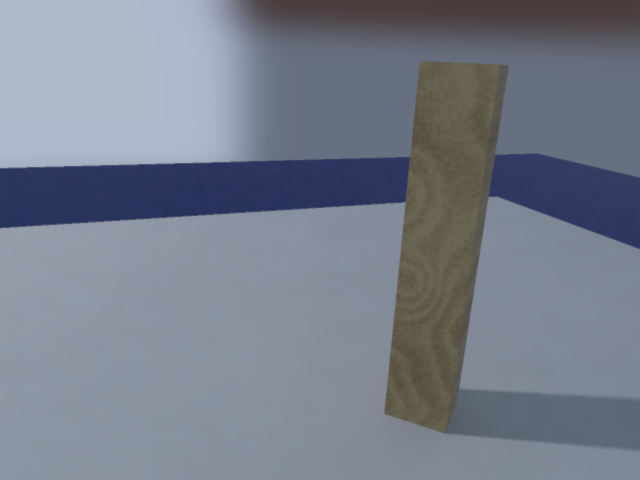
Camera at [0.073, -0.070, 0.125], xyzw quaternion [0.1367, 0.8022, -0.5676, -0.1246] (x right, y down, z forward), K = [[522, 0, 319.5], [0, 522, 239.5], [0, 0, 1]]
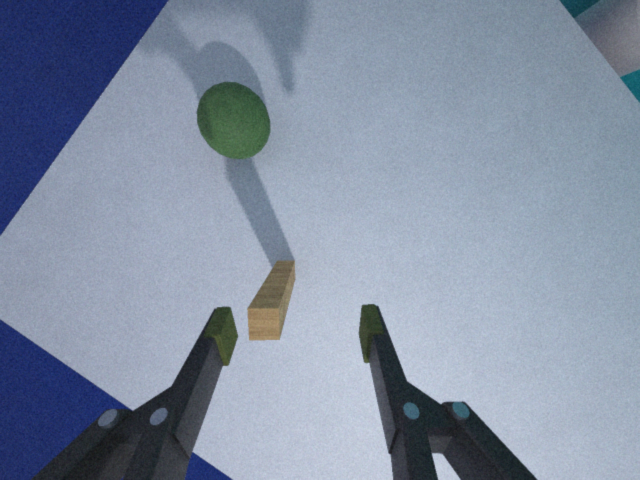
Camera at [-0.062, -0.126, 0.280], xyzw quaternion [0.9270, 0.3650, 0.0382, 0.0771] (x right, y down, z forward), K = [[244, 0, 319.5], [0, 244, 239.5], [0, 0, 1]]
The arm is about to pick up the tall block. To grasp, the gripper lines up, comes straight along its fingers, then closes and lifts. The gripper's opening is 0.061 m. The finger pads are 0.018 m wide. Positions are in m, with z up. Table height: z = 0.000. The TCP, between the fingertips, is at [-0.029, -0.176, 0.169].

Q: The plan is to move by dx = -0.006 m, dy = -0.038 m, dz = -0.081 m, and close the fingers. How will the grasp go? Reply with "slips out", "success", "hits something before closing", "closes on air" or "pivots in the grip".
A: success
